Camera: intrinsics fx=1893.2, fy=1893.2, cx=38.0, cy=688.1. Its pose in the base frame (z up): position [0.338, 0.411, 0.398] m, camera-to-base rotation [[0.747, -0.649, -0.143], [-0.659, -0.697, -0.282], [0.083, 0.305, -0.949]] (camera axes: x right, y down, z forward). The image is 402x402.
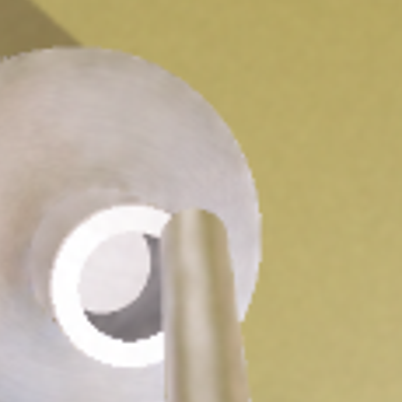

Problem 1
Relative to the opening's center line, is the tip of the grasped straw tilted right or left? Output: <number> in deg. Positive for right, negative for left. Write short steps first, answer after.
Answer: Tip at (193, 242)
30 mm back along its center line: (202, 343)
If it were straight, that would be at (242, 267)
The difference has a component of 35.2 px left
At about 9.89 px/mm, that's 35.2 / 9.89 = 3.6 mm
Its back end leans asin(3.6 / 30) = 7° that way, so its tip points right
Answer: 7
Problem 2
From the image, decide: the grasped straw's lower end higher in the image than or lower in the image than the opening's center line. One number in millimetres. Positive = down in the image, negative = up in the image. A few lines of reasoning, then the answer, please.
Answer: Tip at (193, 242), opening at (131, 287)
Gap along the axis ≈ 5.5 mm
Pushed straight in, it lands at (186, 239)
Its miss has a component of 47.8 px up in the image
Scale that way ≈ 8.71 px/mm
Offset = 47.8 / 8.71 = 5.5 mm
Answer: -5.5
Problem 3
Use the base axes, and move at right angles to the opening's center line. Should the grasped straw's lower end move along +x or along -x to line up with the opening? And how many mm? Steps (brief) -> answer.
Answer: Move right ≈ -6.3 mm, along [0.75, -0.66, 0.00]
Move down in the image ≈ 5.5 mm, along [-0.66, -0.75, 0.00]
x: -6.3 × 0.75 + 5.5 × -0.66 = -8.4 mm
Answer: -x, 8.4 mm
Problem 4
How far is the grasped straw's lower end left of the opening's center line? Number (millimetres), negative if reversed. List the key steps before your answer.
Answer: Tip at (193, 242), opening at (131, 287)
Gap along the axis ≈ 5.5 mm
Pushed straight in, it lands at (186, 239)
Its miss has a component of 53.4 px right
Scale that way ≈ 8.46 px/mm
Offset = 53.4 / 8.46 = 6.3 mm
Answer: -6.3
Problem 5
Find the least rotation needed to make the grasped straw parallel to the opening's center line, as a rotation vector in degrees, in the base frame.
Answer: [-6, 15, 0]
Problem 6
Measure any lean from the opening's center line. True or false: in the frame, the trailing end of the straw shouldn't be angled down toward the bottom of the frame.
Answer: True
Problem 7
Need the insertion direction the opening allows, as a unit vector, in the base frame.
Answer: [0.00, 0.00, -1.00]
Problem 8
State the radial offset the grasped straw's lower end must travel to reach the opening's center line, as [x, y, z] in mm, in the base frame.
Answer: [-8.4, 0.1, 0.0]
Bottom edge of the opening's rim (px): (131, 342)
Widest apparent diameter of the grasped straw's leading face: 71 px
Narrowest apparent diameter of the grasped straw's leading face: 67 px
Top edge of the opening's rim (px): (132, 231)
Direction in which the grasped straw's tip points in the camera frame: [0.04, -0.54, 0.84]
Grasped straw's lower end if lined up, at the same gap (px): (137, 292)
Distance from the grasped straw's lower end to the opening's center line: 8.4 mm
